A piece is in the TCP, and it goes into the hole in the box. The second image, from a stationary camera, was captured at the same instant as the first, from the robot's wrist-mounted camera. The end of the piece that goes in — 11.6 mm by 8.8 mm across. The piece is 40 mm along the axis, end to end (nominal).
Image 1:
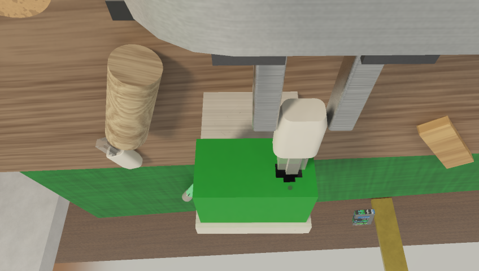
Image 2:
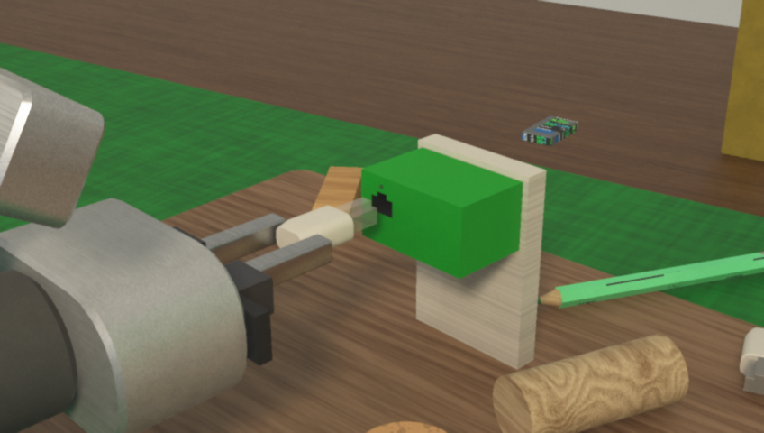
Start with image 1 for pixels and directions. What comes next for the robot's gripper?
It's lined up and straight, so guide it straight in.
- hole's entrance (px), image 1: x=288, y=170
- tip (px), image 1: x=290, y=162
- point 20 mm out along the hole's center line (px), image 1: x=293, y=149
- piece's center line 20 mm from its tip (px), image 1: x=296, y=139
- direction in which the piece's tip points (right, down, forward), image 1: [0.01, 0.51, 0.86]
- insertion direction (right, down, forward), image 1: [0.01, 0.51, 0.86]
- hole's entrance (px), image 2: x=381, y=206
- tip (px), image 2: x=367, y=211
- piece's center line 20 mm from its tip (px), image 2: x=329, y=226
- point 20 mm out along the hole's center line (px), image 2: x=345, y=220
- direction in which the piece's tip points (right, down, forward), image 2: [0.72, -0.29, 0.63]
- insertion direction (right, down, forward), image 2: [0.72, -0.29, 0.63]
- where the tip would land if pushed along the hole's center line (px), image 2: x=381, y=205
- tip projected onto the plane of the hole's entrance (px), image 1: x=288, y=170
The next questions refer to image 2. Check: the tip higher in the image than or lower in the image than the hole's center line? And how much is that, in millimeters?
0.1 mm higher
